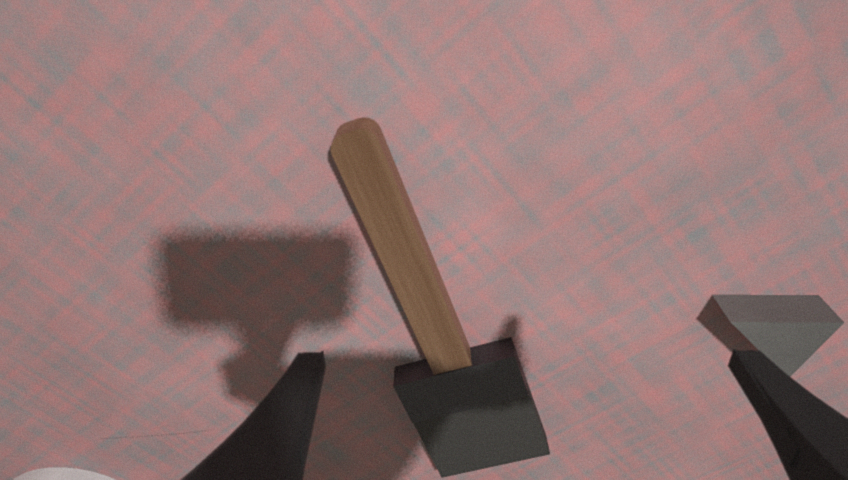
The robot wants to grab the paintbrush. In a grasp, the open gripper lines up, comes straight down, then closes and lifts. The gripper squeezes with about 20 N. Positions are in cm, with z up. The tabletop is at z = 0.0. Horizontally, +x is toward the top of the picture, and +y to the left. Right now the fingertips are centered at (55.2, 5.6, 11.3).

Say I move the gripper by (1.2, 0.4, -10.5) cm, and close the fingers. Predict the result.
A finger hits the paintbrush on the way in.

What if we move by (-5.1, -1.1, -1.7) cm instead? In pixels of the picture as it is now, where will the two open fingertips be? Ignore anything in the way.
(386, 449) and (694, 448)

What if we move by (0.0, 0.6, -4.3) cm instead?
(325, 252) and (641, 250)

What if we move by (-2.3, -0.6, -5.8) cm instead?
(376, 287) and (649, 285)

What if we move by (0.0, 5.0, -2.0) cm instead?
(135, 302) and (491, 300)

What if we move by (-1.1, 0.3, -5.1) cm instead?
(344, 268) and (638, 266)
